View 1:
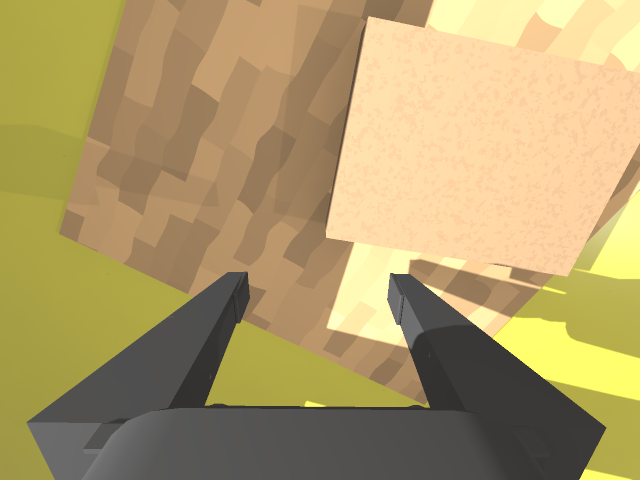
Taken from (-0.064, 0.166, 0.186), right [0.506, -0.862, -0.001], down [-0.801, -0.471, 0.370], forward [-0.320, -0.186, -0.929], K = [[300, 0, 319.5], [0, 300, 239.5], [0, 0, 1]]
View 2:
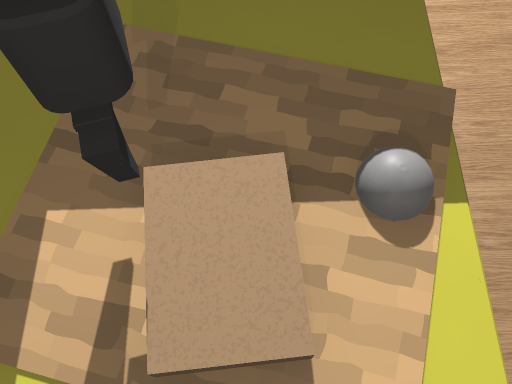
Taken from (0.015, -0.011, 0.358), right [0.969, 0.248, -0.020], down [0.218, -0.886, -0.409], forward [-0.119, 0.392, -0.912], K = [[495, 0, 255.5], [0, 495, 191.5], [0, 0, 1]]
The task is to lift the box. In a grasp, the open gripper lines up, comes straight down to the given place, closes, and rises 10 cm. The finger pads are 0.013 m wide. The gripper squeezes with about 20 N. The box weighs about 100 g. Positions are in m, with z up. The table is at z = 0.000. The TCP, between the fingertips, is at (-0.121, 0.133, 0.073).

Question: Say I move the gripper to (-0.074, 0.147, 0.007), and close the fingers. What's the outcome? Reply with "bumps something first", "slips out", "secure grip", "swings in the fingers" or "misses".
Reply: bumps something first

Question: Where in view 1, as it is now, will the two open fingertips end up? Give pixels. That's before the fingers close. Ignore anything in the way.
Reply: (287, 154) and (391, 155)
